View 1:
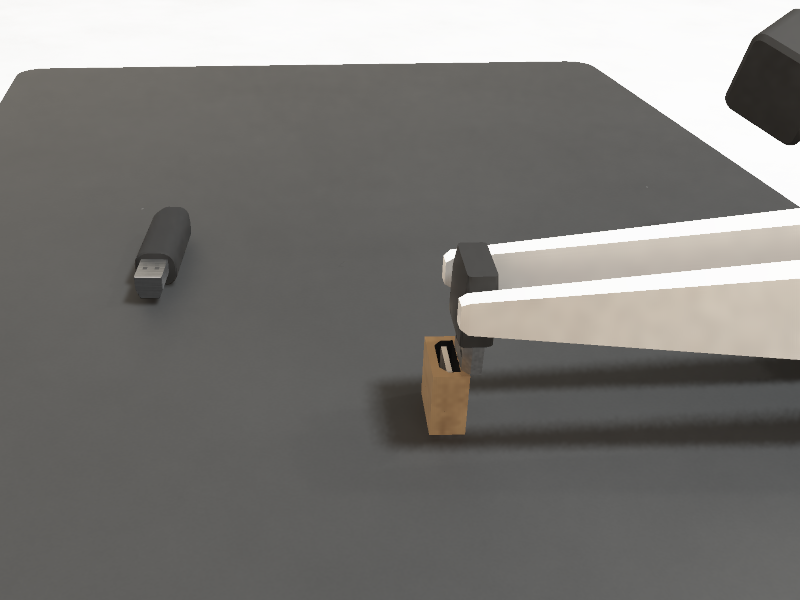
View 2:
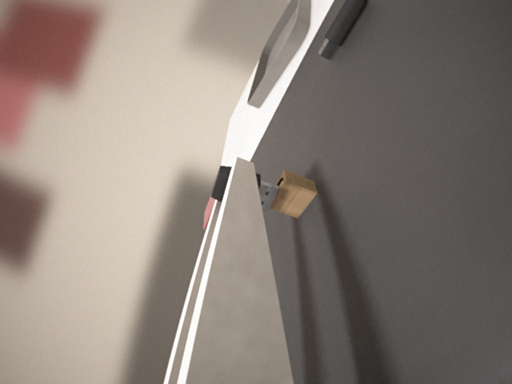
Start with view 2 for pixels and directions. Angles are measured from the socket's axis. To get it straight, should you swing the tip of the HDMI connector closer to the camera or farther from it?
farther
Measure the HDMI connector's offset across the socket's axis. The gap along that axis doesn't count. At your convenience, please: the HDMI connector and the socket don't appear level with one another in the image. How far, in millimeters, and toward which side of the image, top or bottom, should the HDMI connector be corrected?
Toward the top, 4.4 mm
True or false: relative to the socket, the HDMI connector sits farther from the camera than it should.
False
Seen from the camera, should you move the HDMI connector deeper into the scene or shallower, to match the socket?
Deeper
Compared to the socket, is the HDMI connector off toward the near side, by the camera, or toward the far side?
Toward the near side, 2.4 mm.
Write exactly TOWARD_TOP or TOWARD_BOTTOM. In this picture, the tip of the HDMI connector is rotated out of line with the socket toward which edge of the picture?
TOWARD_TOP
